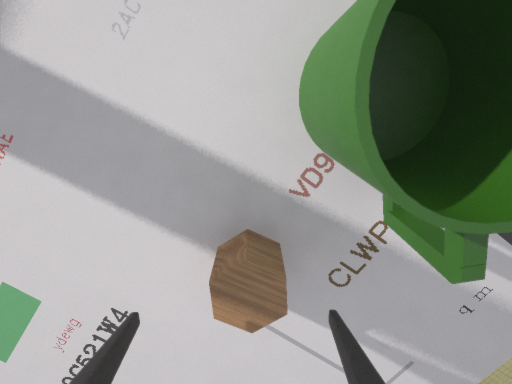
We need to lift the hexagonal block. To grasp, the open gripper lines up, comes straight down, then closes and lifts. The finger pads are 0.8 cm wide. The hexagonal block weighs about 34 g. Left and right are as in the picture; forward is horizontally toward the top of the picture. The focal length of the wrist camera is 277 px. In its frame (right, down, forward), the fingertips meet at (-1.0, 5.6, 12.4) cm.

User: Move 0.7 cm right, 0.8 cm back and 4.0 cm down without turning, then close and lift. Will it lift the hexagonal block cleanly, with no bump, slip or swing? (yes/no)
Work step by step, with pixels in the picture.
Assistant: Open fingertips: (178, 279) and (321, 277)
Their height above the table: 2.3 cm
Way in: clear.
The fingers overlap it by 1.5 cm from their tips.
Width at the pads: 4.1 cm
Once gripped, the pads press on it head-on.
Weight: about 34 g
Center of mass: (249, 277), 0.2 cm horizontally from the middle of where it's gripped
The pads can hold that.
Answer: yes

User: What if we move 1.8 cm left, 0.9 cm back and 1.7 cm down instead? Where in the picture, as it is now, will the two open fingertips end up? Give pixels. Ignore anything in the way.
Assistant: (120, 306) and (284, 304)

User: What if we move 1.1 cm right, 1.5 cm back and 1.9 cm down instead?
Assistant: (179, 313) and (338, 311)

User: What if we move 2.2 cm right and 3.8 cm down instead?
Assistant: (203, 269) and (349, 267)

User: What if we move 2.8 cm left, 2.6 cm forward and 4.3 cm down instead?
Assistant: (113, 225) and (263, 223)

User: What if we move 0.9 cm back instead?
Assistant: (142, 334) and (327, 332)

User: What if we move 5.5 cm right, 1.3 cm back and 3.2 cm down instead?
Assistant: (261, 294) and (408, 292)
